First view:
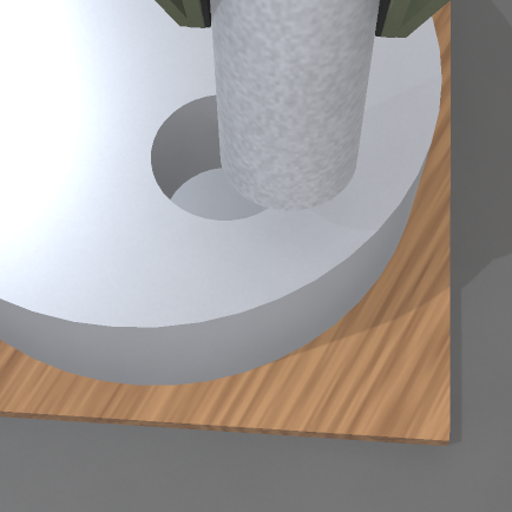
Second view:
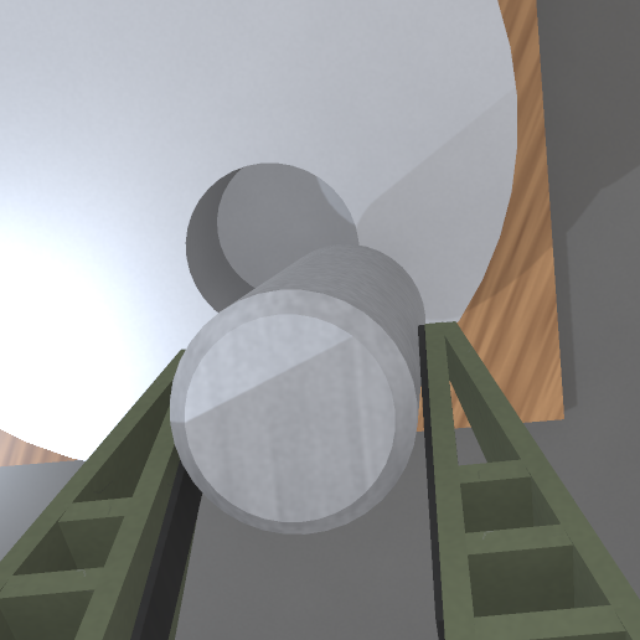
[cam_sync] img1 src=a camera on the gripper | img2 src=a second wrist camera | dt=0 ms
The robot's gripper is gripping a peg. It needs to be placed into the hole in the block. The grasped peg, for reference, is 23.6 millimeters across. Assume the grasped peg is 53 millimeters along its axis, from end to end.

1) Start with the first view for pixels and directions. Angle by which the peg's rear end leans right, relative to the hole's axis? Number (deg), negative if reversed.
0
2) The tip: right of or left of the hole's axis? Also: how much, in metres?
0.0116 m right
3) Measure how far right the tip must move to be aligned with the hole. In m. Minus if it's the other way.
-0.0116
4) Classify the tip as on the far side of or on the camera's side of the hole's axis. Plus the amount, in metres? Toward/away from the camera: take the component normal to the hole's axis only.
0.0106 m to the camera's side
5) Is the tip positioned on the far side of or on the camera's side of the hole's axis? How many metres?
0.0106 m to the camera's side
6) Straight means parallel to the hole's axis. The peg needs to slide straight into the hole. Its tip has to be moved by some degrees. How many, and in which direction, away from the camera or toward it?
6 degrees, away from the camera.
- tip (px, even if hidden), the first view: (288, 163)
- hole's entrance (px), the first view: (224, 155)
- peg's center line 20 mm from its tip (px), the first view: (292, 71)
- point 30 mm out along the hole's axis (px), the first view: (218, 36)
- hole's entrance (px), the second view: (272, 249)
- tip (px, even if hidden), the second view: (348, 320)
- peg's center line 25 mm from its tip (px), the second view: (327, 355)
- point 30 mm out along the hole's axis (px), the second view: (235, 294)
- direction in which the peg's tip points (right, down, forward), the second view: [0.04, -0.08, 1.00]
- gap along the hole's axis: 0.0122 m
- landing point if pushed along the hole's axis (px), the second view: (353, 300)
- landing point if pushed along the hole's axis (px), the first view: (286, 203)
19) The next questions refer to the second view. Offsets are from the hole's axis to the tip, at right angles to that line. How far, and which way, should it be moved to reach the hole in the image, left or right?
13.3 mm left
